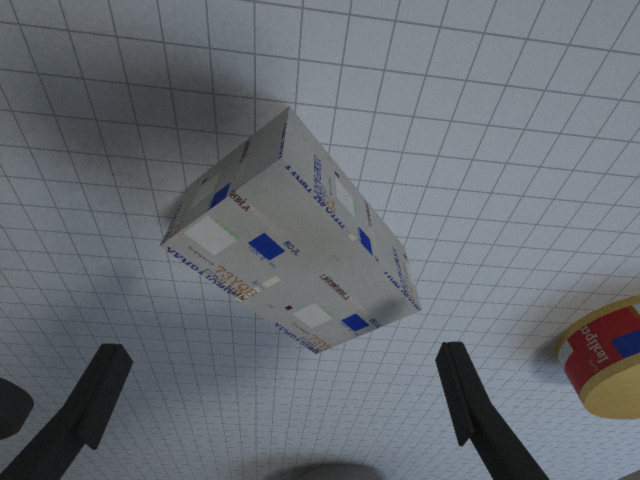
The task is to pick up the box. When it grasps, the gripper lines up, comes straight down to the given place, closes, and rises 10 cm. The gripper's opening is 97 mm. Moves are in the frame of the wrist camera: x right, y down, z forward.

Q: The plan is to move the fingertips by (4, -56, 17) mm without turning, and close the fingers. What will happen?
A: It slips out as the fingers close.

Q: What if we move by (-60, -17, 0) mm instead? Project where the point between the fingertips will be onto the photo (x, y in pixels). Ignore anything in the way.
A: (93, 298)

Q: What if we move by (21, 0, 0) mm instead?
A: (350, 351)
